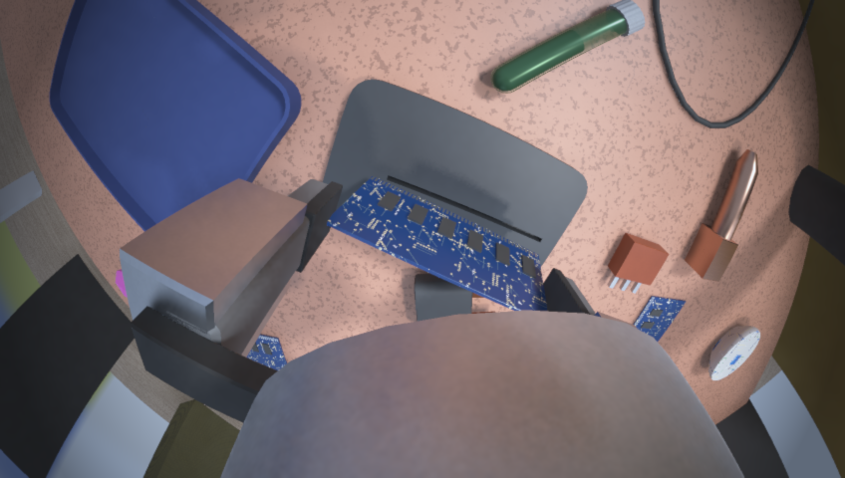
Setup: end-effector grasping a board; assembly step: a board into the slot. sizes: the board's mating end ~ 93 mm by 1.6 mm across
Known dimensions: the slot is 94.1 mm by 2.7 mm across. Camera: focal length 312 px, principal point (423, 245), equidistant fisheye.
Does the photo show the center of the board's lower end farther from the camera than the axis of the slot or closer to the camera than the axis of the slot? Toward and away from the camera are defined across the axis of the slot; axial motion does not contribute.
Closer

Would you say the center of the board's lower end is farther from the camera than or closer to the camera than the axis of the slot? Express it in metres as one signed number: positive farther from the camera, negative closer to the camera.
-0.0042

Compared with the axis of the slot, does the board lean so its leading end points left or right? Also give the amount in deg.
Right, 10°

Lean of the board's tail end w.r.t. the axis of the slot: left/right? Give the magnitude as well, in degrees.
Left, 10°

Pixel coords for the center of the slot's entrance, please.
(469, 210)

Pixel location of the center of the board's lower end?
(457, 216)

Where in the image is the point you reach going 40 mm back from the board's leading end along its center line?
(445, 262)

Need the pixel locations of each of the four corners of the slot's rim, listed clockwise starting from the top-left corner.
(390, 176), (540, 237), (538, 241), (388, 180)

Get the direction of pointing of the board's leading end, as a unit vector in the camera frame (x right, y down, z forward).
[0.21, -0.52, 0.83]

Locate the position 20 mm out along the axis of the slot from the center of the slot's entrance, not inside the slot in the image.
(473, 226)

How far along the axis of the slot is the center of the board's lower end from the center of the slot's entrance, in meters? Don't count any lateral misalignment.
0.0139 m

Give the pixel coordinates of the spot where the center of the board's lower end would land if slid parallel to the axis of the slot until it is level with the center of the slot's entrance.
(455, 205)
